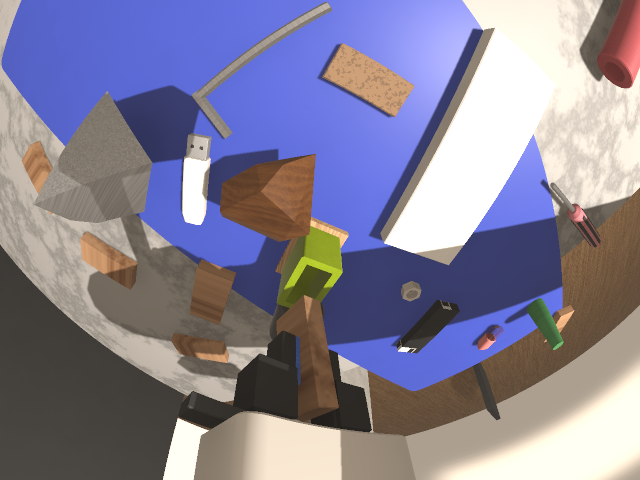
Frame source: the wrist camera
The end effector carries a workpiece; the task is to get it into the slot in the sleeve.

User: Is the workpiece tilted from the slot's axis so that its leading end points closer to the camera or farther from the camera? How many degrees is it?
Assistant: 2.8 deg closer
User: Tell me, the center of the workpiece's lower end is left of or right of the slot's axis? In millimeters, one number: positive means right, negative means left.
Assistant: -4
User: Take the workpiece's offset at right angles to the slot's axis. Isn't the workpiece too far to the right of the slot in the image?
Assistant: No
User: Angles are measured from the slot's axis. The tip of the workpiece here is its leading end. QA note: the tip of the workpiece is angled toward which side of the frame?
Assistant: Left
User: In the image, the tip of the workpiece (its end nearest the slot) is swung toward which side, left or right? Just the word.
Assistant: left
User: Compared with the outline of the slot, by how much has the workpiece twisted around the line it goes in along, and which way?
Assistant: Clockwise, 11.8°.
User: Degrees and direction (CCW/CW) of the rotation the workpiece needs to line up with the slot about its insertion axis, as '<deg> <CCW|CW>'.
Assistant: 11.8 CCW
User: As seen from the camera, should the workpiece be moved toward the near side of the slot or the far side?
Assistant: near
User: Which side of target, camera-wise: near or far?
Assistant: Far.
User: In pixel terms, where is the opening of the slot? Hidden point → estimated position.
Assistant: (307, 288)
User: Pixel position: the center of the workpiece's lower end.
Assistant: (297, 311)
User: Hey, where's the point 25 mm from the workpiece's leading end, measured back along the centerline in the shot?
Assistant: (301, 352)
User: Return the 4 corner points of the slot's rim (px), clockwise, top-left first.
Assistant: (306, 264), (332, 273), (307, 309), (284, 301)
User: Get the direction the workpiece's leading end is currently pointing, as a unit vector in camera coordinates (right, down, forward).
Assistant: [-0.13, -0.62, 0.77]
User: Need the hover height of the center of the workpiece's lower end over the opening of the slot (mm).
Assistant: 8
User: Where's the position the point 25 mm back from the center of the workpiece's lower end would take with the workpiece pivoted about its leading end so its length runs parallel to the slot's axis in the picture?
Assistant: (293, 351)
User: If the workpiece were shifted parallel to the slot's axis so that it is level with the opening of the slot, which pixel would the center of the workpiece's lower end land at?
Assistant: (298, 300)
